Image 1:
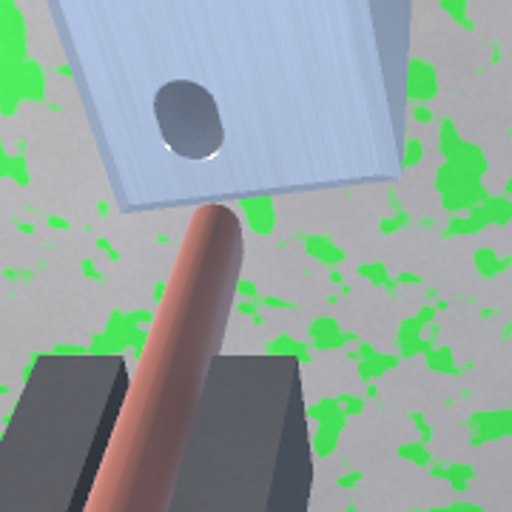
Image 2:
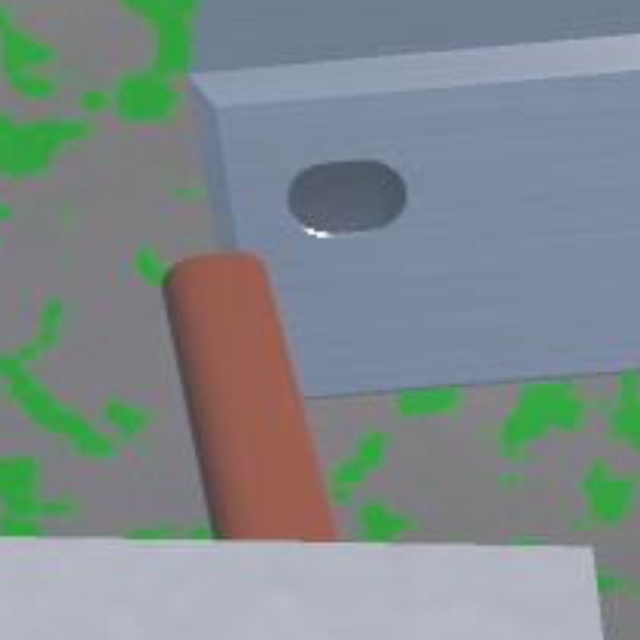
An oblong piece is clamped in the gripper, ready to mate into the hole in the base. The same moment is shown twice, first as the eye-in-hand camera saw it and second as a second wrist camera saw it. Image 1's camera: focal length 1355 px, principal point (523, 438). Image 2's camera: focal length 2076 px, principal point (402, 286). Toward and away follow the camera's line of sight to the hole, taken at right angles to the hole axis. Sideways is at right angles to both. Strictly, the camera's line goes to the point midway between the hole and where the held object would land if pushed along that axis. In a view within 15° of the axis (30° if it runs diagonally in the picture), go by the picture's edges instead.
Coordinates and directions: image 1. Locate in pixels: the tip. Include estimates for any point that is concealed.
(217, 238)

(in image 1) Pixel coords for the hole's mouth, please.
(188, 121)

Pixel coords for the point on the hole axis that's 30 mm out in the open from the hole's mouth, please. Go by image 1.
(139, 278)

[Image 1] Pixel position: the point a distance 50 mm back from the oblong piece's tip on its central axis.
(145, 476)

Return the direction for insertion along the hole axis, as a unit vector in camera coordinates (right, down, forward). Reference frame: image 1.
[-0.04, -0.64, 0.77]

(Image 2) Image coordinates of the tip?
(214, 280)

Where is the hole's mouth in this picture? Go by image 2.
(347, 198)

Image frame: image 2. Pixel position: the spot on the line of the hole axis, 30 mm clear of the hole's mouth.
(346, 450)

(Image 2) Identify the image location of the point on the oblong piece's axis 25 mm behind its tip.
(269, 512)

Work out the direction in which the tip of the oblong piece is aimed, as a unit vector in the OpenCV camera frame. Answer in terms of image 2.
[-0.21, -0.61, 0.76]

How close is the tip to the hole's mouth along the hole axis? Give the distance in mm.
7.4 mm

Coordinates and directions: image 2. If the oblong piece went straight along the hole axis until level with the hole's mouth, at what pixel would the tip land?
(219, 224)

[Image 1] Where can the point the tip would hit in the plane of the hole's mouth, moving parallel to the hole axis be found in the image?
(225, 203)

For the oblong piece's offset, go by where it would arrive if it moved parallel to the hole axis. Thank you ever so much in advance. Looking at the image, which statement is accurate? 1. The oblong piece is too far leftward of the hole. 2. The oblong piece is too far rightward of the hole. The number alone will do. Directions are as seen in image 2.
1

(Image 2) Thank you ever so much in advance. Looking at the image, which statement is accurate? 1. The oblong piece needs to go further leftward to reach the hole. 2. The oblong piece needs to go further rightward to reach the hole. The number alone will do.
2

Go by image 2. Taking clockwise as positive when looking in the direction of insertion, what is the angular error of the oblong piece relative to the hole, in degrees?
6°

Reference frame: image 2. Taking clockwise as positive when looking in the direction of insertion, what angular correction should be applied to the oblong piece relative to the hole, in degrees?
-6°

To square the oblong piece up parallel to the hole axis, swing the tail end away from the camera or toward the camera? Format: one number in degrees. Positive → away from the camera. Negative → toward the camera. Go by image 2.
-2

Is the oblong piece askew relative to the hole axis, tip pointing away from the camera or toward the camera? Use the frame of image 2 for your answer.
toward

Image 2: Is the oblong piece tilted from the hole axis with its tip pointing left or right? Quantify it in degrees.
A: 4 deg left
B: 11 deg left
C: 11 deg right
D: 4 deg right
B

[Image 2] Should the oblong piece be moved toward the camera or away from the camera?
toward the camera

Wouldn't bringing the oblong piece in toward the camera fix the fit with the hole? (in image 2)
Yes

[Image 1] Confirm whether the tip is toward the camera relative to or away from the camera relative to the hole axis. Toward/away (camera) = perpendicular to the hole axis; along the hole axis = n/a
away

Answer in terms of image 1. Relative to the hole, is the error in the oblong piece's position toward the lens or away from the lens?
Away from the lens

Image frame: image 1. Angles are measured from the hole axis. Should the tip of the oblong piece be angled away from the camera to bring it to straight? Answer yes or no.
no

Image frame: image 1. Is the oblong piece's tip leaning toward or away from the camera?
It's leaning away from the camera.
